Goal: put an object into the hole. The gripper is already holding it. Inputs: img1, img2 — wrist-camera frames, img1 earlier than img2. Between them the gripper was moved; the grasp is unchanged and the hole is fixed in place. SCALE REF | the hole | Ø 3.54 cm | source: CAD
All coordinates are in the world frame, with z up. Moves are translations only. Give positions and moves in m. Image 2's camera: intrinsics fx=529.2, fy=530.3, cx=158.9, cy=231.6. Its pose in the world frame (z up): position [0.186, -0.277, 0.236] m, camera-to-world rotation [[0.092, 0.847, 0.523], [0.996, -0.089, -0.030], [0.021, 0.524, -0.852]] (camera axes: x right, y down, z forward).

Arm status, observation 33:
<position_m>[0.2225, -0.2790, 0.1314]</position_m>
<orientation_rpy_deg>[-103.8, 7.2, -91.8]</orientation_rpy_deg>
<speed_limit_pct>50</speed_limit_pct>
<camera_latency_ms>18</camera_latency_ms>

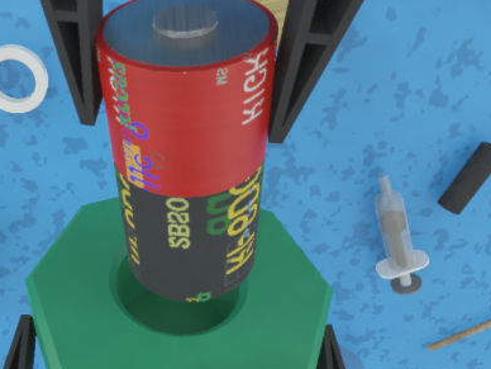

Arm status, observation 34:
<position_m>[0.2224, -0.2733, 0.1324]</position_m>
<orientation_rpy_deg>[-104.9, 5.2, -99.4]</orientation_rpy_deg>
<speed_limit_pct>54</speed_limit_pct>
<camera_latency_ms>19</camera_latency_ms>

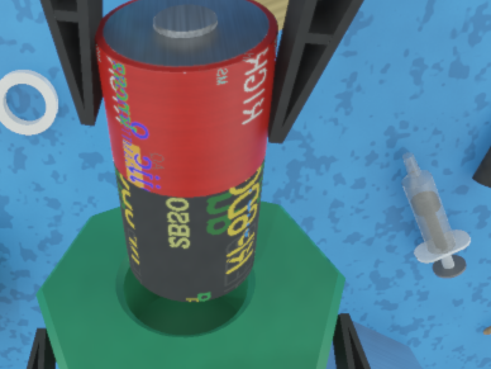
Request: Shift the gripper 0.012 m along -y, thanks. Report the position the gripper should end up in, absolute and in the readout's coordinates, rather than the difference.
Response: [0.2224, -0.2853, 0.1324]
